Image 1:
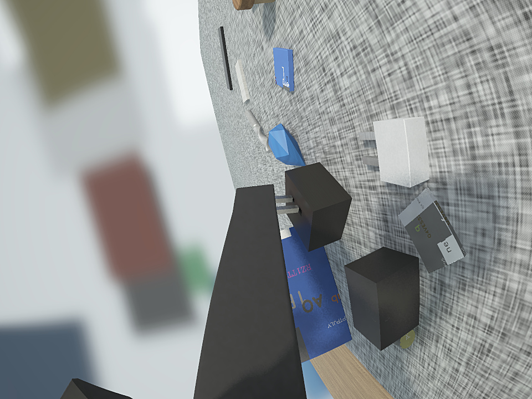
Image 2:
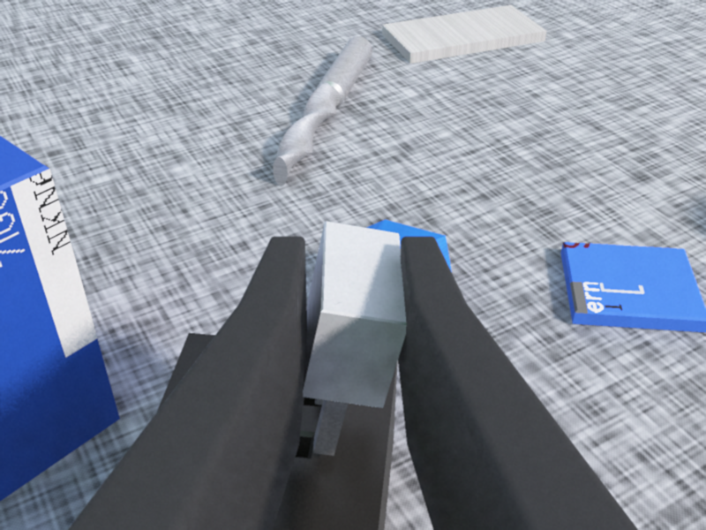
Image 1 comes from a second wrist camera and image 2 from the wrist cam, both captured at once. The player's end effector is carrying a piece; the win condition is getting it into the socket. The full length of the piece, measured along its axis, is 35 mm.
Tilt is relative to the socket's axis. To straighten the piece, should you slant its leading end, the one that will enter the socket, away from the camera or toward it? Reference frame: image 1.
toward

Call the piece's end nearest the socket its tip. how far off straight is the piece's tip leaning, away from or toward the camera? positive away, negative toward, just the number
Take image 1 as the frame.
+4°

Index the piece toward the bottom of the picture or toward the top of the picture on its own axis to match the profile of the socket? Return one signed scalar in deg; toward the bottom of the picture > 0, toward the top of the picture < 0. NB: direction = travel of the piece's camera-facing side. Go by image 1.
+7

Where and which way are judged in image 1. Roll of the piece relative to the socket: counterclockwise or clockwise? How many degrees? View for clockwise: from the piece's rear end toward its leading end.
7° counterclockwise

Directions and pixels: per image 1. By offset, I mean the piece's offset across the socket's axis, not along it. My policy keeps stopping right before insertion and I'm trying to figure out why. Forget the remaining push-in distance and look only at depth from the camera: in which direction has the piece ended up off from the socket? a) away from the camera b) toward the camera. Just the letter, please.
b

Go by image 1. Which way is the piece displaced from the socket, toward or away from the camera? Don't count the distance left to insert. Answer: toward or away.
toward

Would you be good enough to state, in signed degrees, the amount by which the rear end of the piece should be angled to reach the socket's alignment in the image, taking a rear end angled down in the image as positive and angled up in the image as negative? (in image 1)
+12°

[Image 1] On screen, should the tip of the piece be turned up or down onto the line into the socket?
up

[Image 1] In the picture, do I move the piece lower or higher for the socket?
Move it lower in the picture.
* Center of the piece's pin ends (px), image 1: (294, 203)
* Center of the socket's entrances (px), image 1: (296, 205)
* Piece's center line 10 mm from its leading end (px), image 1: (280, 204)
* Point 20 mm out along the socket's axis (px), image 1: (269, 213)
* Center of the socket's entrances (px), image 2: (302, 418)
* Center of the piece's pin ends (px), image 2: (324, 421)
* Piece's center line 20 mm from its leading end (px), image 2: (345, 338)
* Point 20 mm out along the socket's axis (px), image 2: (298, 341)
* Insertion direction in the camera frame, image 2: [0.00, 0.77, 0.63]
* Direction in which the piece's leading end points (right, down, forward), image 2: [-0.20, 0.81, 0.55]
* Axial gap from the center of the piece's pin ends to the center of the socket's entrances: 2.2 mm
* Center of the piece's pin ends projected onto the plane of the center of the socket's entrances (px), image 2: (324, 429)
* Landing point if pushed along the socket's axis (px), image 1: (297, 202)

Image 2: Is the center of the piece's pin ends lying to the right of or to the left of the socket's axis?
Right

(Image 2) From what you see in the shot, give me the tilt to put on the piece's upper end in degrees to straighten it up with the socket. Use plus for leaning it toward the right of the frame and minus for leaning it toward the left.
-12°
